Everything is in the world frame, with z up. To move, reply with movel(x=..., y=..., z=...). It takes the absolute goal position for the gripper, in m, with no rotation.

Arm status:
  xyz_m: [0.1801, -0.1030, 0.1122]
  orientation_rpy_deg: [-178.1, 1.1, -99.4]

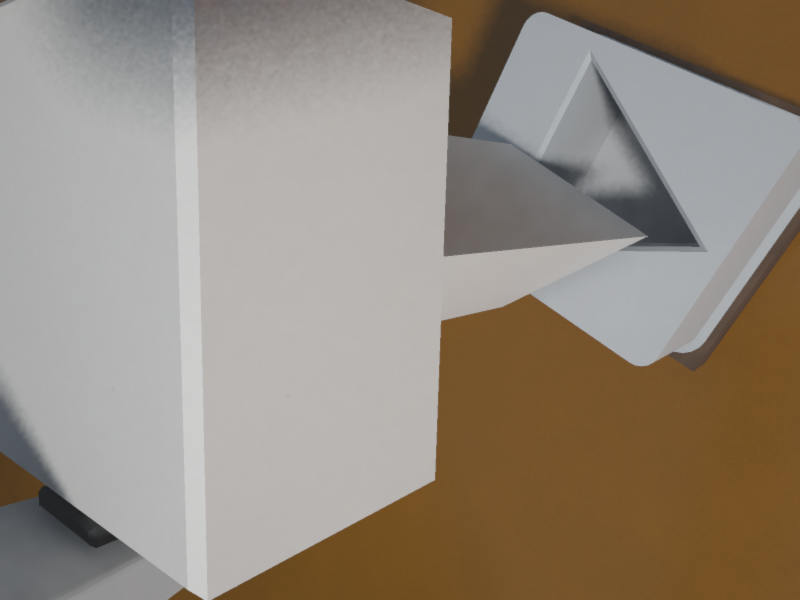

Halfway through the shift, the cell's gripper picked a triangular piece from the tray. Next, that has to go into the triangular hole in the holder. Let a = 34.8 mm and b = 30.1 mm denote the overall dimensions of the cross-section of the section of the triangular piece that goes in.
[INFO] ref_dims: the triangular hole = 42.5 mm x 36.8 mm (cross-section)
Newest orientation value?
[-178.1, 1.1, -99.4]
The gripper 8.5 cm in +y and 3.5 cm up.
movel(x=0.1801, y=-0.0180, z=0.1472)
